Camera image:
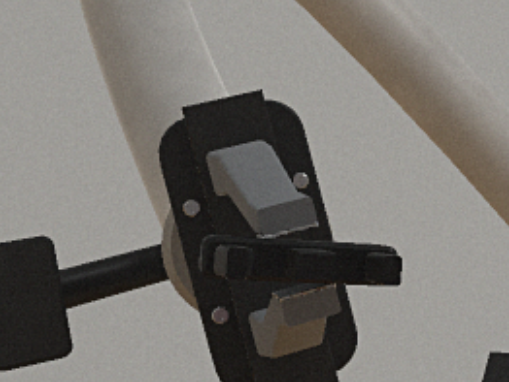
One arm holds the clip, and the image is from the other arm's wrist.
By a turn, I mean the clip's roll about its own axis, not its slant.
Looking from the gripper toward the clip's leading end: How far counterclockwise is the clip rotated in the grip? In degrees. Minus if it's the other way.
19

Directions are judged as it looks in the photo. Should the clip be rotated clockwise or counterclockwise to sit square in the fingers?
counterclockwise

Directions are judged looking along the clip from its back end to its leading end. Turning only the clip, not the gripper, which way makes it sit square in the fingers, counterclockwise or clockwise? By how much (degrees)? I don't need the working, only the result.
clockwise, 19 degrees

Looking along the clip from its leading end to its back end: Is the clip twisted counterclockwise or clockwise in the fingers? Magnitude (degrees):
clockwise, 19 degrees
